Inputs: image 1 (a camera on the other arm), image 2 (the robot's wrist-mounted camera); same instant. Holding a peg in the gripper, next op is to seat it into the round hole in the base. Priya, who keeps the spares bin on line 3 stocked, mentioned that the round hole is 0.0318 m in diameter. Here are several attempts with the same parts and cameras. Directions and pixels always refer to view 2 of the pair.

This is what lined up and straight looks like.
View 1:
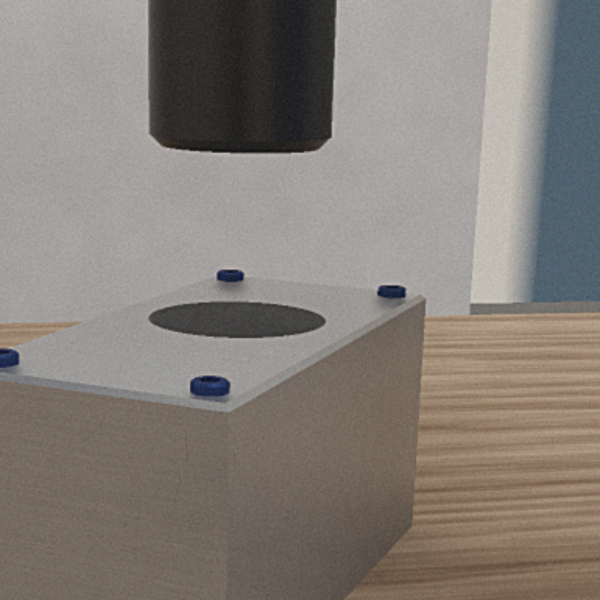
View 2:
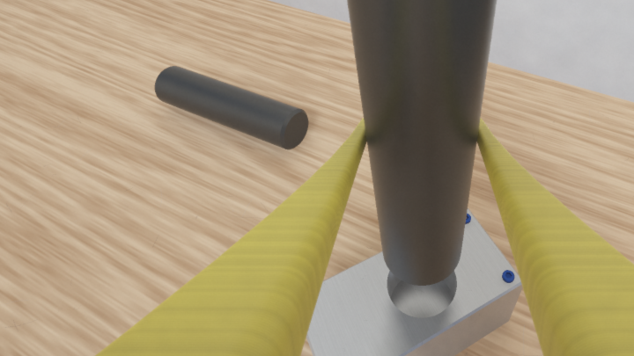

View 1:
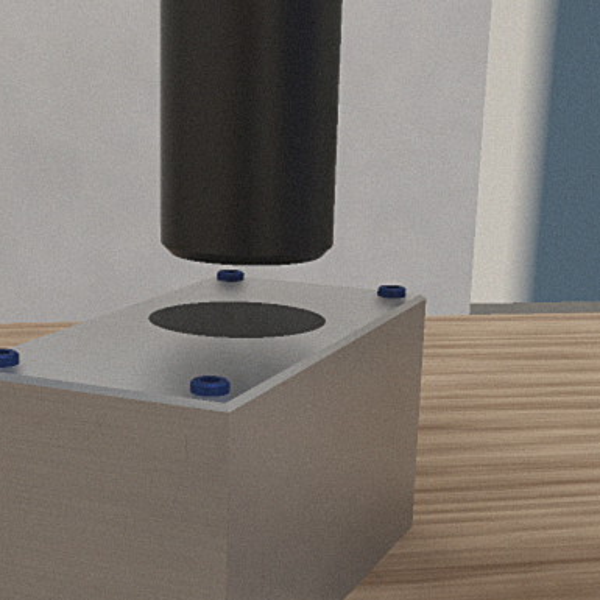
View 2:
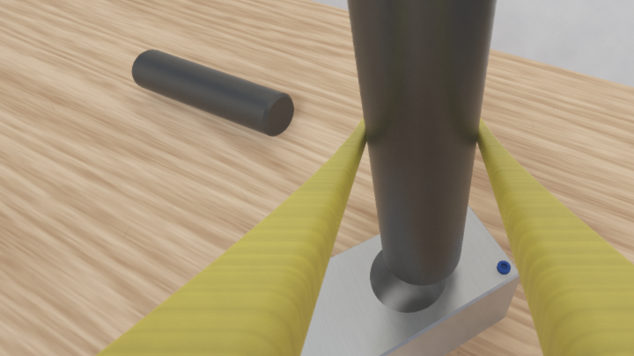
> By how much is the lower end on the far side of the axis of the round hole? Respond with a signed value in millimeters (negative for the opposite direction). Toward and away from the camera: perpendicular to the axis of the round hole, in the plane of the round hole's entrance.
5
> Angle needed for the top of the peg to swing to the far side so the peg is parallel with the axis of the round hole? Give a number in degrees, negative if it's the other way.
0
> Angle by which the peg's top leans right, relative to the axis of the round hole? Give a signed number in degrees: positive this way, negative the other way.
0
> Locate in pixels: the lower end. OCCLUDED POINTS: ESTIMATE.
(421, 249)
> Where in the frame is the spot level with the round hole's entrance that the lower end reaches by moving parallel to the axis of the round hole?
(421, 261)
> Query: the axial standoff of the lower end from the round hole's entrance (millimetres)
11 mm

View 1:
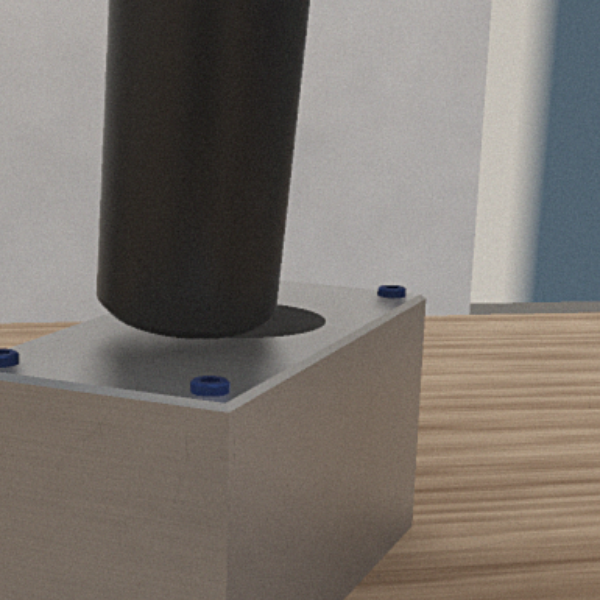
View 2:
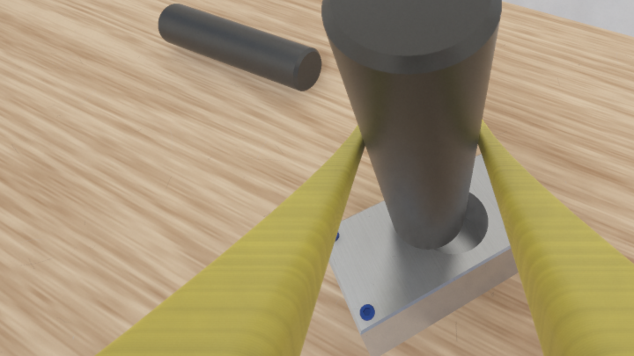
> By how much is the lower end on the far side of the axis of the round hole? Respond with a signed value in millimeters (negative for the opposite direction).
0
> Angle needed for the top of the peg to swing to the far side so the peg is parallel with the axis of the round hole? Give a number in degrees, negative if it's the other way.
10
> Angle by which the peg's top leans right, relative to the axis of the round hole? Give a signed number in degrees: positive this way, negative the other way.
-1
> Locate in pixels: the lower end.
(427, 213)
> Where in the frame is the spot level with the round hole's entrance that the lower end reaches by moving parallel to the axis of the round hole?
(427, 216)
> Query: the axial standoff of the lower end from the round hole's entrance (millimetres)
3 mm
